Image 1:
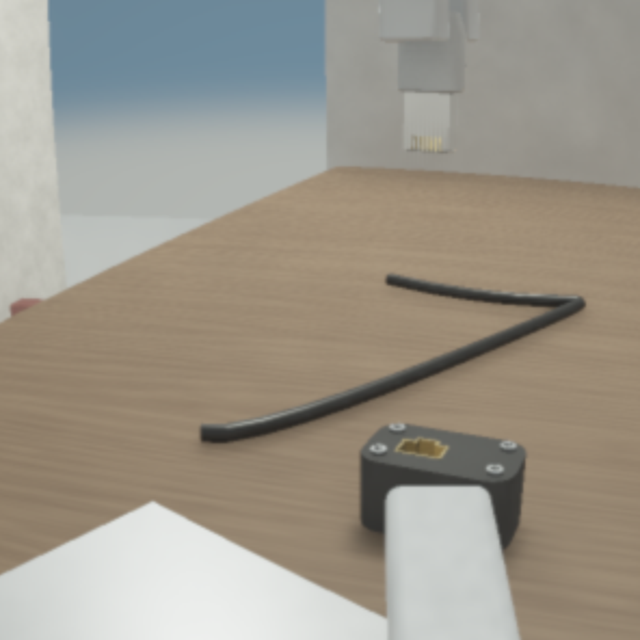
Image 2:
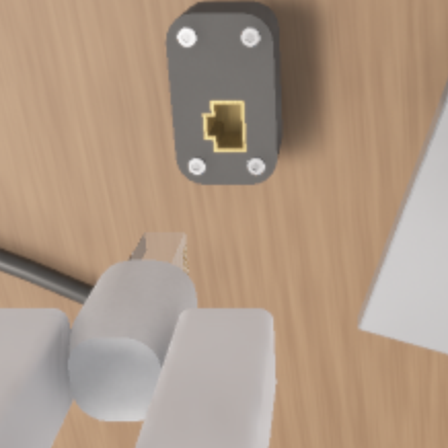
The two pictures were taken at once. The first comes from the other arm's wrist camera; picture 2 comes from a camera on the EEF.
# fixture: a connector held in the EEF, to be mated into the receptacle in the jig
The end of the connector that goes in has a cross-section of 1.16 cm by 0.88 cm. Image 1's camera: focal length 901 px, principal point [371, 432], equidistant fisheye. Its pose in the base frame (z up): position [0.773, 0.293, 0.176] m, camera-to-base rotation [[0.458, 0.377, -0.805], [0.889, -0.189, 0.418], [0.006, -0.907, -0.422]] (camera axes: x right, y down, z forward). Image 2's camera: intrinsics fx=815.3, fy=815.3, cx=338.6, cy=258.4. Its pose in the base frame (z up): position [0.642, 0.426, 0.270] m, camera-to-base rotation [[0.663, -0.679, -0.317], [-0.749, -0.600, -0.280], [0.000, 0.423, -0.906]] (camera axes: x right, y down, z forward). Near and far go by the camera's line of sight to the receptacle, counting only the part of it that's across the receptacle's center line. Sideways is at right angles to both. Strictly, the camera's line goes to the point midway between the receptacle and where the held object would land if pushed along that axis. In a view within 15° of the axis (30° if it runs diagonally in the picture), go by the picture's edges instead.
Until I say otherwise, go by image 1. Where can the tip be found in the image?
[429, 150]

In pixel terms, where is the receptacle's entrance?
[421, 448]

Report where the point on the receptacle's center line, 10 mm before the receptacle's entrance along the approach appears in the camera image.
[422, 415]

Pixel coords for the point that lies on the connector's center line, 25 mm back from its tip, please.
[431, 51]

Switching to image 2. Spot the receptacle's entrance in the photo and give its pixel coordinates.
[228, 126]

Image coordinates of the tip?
[168, 263]

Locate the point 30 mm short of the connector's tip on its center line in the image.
[125, 360]

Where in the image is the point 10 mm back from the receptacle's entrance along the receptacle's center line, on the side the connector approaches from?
[223, 137]

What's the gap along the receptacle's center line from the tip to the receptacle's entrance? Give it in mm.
82.0 mm

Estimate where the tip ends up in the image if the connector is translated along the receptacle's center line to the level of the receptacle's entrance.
[228, 126]

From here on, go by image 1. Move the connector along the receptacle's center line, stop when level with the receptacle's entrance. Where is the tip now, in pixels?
[421, 448]

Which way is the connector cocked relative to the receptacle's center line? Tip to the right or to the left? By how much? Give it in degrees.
Left, 0.1°

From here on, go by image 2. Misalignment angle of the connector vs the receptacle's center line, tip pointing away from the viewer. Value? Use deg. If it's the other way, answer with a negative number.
+0.1
